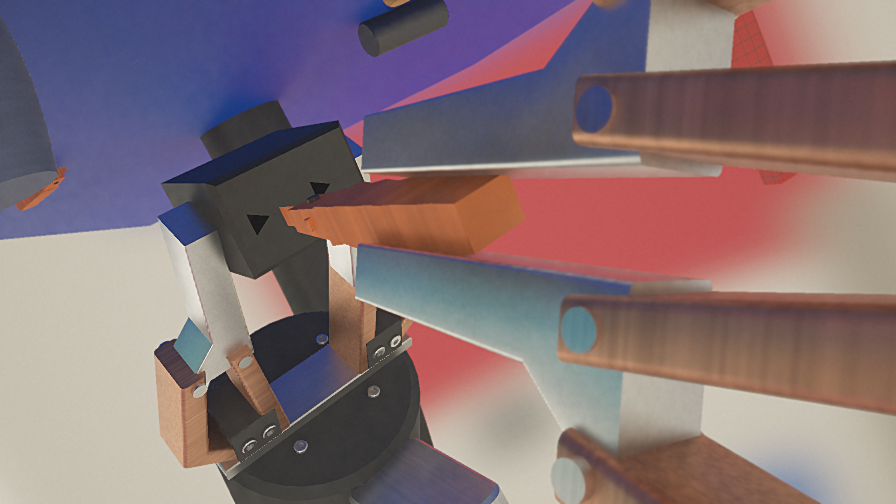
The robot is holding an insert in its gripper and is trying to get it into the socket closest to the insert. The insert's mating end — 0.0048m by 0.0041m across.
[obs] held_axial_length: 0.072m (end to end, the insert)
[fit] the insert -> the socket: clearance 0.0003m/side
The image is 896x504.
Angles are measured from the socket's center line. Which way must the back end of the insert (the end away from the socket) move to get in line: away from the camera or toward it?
Away from the camera

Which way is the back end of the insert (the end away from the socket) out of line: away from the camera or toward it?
Toward it

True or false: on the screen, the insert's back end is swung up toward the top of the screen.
True

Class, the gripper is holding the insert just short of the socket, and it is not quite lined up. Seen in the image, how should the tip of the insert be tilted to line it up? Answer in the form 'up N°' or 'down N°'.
up 2°

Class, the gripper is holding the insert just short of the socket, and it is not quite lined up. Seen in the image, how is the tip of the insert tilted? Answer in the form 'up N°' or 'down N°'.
down 2°

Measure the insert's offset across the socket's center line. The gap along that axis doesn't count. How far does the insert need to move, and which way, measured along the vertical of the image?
3 mm toward the bottom

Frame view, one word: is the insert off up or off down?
up
